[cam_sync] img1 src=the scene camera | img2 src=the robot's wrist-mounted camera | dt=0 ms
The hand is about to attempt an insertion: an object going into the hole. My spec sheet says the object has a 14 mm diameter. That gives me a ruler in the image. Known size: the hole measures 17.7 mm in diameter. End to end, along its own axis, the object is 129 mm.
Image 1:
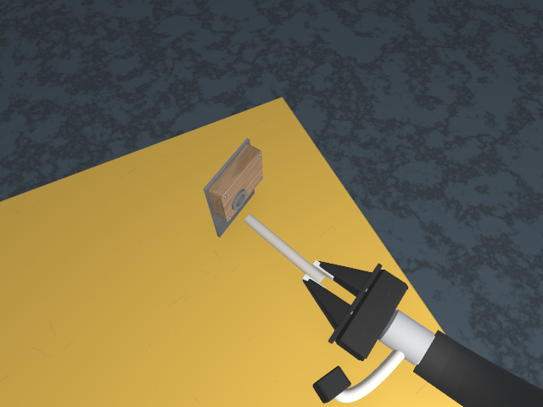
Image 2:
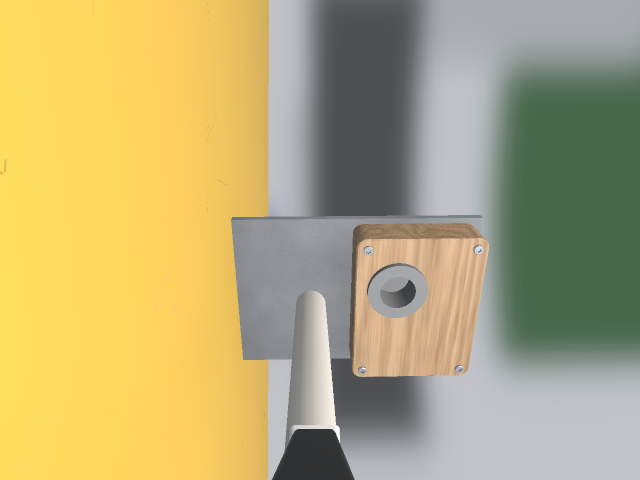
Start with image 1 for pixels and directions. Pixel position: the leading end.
[248, 218]
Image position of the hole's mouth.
[240, 200]
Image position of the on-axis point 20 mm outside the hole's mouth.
[253, 207]
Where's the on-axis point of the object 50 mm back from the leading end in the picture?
[275, 241]
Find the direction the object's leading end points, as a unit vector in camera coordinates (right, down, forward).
[-0.73, -0.59, 0.34]
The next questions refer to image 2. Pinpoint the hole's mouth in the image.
[397, 292]
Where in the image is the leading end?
[310, 304]
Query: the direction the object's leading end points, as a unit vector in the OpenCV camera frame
[-0.02, -0.25, 0.97]
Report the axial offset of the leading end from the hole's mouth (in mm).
7.6 mm
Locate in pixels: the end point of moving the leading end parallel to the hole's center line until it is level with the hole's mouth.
[310, 296]
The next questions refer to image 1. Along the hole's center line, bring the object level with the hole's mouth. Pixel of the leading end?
[243, 215]
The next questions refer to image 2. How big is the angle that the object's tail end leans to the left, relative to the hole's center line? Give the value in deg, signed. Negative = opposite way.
-2
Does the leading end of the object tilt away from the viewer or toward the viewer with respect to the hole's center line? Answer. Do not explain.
away
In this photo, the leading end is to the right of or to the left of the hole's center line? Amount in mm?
left, 42.6 mm
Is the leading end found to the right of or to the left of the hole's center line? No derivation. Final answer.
left
